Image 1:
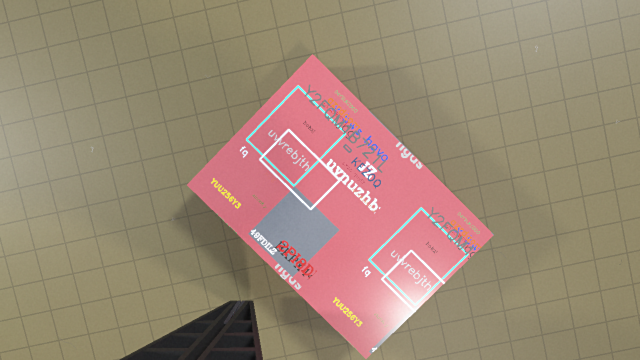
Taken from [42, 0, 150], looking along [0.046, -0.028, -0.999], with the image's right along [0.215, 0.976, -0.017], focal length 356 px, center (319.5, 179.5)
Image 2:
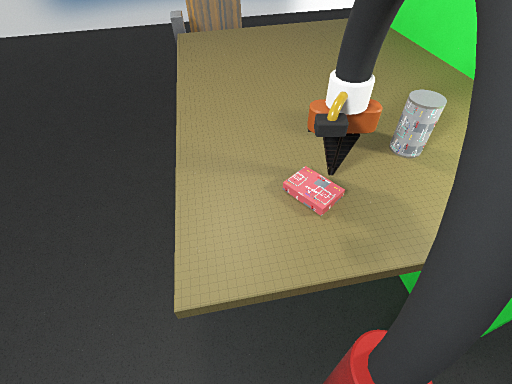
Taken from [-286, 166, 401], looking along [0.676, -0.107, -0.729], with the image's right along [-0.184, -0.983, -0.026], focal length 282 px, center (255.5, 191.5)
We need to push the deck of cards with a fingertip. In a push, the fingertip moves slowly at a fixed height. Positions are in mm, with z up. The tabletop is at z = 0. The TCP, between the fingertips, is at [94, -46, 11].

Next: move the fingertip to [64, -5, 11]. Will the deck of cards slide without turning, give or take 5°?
Yes.

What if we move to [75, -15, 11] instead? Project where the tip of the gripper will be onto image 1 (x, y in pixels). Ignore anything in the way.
[307, 251]

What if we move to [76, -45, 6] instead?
[236, 265]
